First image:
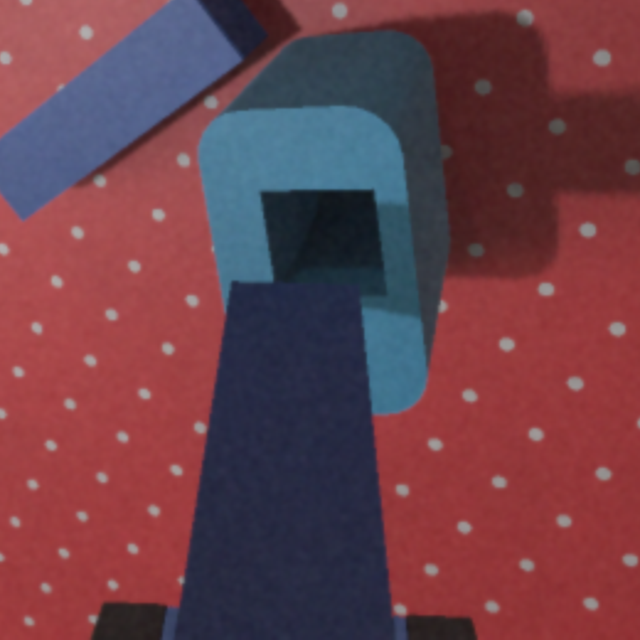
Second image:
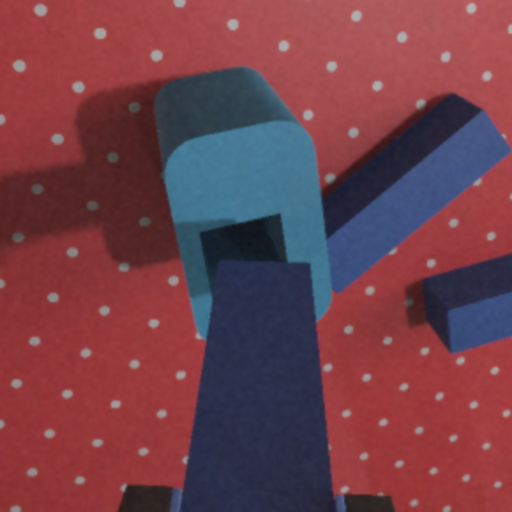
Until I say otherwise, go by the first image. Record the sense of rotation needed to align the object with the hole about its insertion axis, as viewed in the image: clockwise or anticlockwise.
anticlockwise
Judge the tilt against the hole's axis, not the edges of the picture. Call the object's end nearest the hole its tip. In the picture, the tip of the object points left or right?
left
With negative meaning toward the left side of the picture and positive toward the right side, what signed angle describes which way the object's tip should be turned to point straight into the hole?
+13°
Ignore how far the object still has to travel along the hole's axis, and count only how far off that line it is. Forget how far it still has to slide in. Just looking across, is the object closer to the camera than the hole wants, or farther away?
farther away
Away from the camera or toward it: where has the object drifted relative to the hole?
Away from it
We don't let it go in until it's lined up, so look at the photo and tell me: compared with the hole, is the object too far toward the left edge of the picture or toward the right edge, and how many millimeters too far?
Toward the right edge, 1.9 mm
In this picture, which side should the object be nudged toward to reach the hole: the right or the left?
It should be nudged toward the left.
